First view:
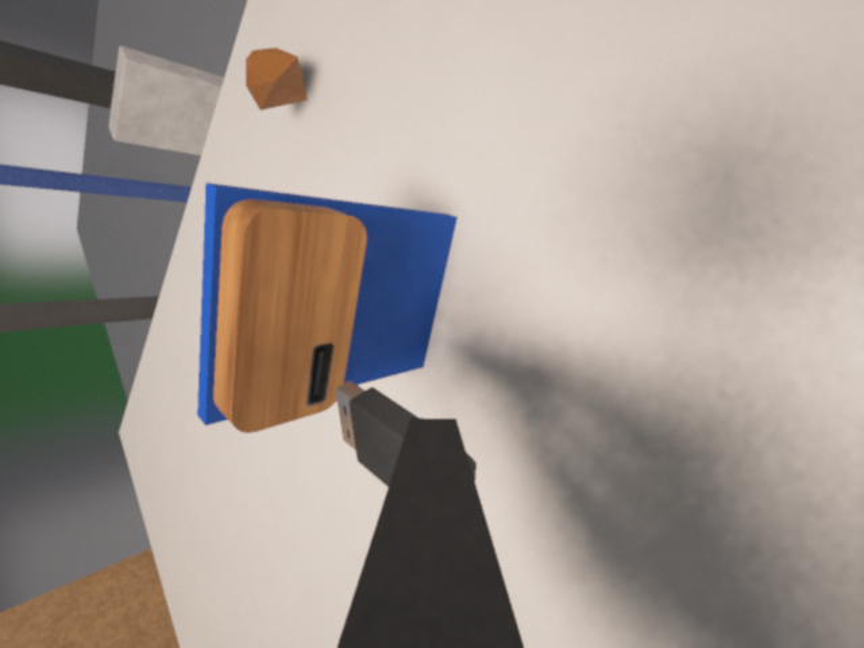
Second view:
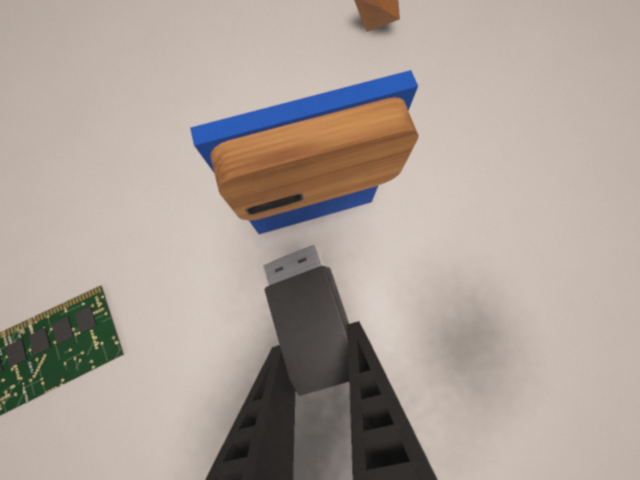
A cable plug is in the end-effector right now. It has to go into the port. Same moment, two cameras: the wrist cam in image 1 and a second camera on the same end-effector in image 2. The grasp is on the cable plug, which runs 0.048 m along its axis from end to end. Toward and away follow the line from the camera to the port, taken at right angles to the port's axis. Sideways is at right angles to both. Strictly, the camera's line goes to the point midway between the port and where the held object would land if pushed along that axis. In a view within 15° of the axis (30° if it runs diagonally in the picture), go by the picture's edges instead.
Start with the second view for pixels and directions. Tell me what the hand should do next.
Roll the cable plug 17° clockwise, as seen from its tail end. Shift the cable plug 6.2 mm to the far side. Then guide it straight in.

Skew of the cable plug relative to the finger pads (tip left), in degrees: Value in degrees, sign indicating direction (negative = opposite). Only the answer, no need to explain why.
+1
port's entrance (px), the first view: (319, 375)
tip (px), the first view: (346, 411)
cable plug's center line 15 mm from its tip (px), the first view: (378, 435)
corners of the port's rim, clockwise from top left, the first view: (315, 347), (331, 344), (323, 400), (308, 404)
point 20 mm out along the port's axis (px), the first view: (353, 401)
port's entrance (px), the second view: (274, 204)
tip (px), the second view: (290, 255)
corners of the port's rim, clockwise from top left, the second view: (246, 209), (300, 194), (301, 200), (250, 214)
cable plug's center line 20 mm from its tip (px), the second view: (306, 306)
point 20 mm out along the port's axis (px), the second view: (287, 249)
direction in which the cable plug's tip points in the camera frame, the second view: [-0.31, -0.92, 0.23]
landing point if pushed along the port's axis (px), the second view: (274, 198)
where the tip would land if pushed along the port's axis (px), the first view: (304, 376)

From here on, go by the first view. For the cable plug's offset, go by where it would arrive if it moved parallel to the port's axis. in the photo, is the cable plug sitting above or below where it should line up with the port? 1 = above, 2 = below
2

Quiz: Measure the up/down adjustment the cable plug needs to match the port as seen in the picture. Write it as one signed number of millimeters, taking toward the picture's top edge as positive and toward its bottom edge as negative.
+3.7 mm
